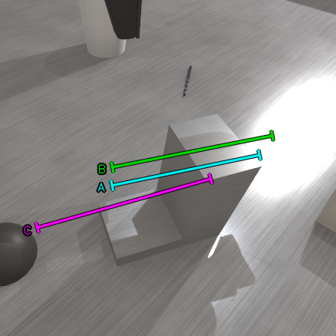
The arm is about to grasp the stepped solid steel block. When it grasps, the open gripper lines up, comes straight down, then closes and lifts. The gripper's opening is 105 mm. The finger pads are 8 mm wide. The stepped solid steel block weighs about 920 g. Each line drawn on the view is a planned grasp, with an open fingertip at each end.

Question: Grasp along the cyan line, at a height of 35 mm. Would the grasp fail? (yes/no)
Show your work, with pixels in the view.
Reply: Open fingertips: (112, 185) and (259, 155)
Way in: clear.
The fingers overlap it by 38 mm from their tips.
Width at the pads: 30 mm
Once gripped, the pads press on it head-on.
Weight: about 920 g
Center of mass: (183, 194), 16 mm horizontally from the middle of where it's gripped
The pads can hold that.
Answer: no
